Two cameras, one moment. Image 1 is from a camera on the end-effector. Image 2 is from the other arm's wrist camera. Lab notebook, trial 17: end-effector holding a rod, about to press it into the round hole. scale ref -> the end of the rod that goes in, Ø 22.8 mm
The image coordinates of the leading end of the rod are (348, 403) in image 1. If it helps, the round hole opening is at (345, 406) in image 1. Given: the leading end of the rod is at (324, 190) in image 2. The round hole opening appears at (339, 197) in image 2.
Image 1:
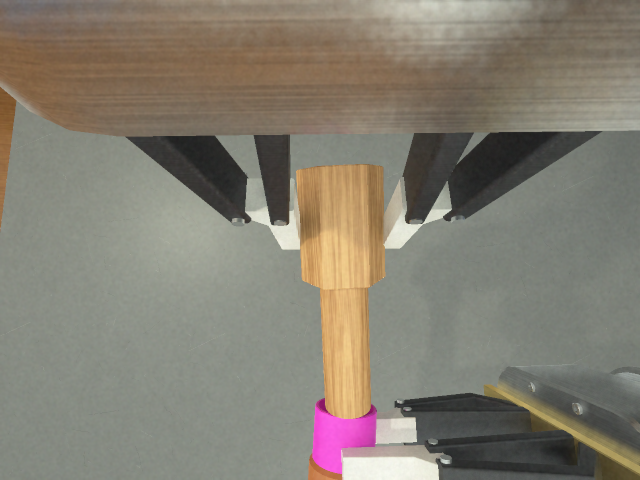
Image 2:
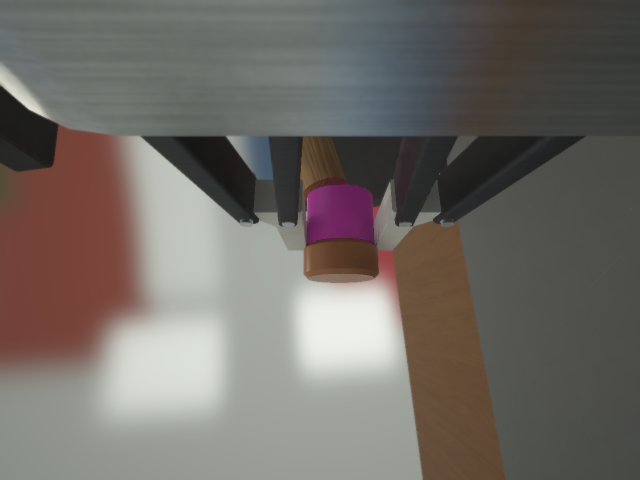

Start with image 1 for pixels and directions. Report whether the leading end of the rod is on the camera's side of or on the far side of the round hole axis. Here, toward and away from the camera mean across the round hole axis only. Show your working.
Image 1: tip at (348, 403), round hole at (345, 406)
Image 2: tip at (324, 190), round hole at (339, 197)
Let g be the gap along the axis, d the offset away from image 1's camera, and s the offset to the right in image 1
s ≈ 1.0 mm
In image 1 it looks 1.0 mm out along the axis: 0.95 g + 0.31 d = 1.0
In image 2 it looks -7.1 mm across the axis (right is positive): 1.0 d - 0.06 s = -7.1
Solving: g = 3.3 mm, d = -7.0 mm
=> camera's side
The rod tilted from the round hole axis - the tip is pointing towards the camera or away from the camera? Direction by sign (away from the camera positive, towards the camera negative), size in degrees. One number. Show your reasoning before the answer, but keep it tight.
If it were straight, the rod would be seen about 72° from end-on
It's seen about 56° from end-on
Its rear end leans 72 - 56 = 16° towards the camera, so its tip points away from the camera
=> 16
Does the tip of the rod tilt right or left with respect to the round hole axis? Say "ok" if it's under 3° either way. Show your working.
Tip at (348, 403)
50 mm back along its center line: (344, 307)
If it were straight, that would be at (352, 302)
The difference has a component of 7.8 px left
At about 2.02 px/mm, that's 7.8 / 2.02 = 3.9 mm
Its rear end leans asin(3.9 / 50) = 4° that way, so its tip points right
=> right
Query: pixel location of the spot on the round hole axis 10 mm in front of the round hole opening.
(346, 385)
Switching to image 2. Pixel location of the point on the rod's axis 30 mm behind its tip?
(309, 141)
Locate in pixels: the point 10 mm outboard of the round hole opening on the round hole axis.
(339, 178)
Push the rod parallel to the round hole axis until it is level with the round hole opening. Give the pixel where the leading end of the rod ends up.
(324, 197)
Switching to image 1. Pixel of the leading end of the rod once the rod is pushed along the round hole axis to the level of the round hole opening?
(347, 411)
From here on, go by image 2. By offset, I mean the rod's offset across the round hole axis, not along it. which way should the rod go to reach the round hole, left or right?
right
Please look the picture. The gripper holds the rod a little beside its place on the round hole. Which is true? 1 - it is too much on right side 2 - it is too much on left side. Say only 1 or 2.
2
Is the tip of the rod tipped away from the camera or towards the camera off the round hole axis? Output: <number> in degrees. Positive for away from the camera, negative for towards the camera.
-6
